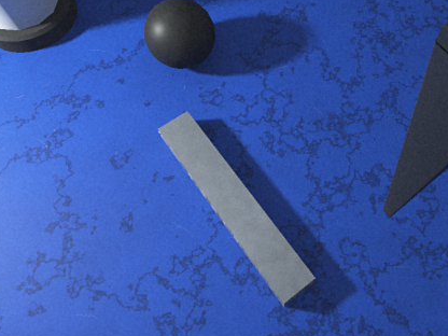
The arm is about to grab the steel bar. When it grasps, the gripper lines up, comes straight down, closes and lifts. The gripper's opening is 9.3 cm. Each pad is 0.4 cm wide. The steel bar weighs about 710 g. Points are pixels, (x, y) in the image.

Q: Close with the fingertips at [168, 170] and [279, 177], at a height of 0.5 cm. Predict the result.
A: It swings in the fingers, since they grip too far from its center of mass.
